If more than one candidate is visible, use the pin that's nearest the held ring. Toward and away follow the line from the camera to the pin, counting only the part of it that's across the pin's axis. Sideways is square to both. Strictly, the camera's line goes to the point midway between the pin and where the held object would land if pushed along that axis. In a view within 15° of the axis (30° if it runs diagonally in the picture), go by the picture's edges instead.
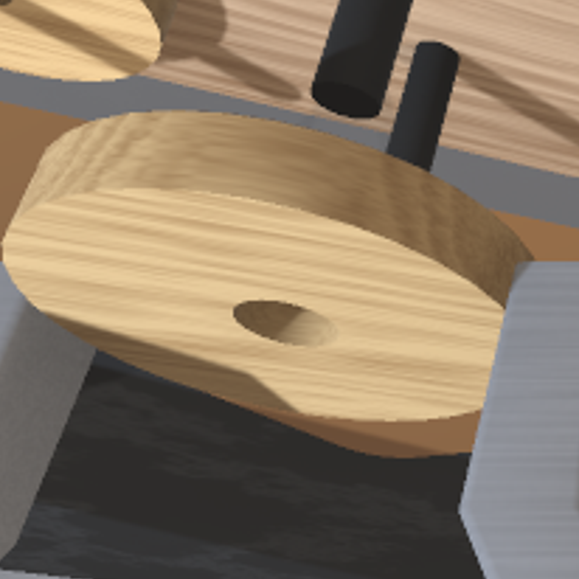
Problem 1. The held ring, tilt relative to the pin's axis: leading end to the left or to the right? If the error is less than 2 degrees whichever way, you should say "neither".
neither

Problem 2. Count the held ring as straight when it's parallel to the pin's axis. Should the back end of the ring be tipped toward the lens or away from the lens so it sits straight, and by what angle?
Away from the lens, 5°

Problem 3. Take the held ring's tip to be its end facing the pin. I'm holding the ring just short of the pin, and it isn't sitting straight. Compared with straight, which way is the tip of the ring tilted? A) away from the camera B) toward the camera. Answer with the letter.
A

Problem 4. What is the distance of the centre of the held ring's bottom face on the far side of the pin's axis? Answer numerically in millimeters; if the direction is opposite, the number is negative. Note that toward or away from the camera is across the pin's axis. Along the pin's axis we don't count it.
+2.3

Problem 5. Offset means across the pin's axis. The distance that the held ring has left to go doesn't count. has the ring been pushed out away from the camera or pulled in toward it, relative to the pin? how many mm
pushed out away from the camera, 2.3 mm
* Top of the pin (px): (345, 101)
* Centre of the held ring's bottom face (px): (310, 252)
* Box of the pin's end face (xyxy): [310, 81, 380, 119]
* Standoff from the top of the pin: 16.2 mm
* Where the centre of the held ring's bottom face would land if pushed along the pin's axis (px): (352, 114)
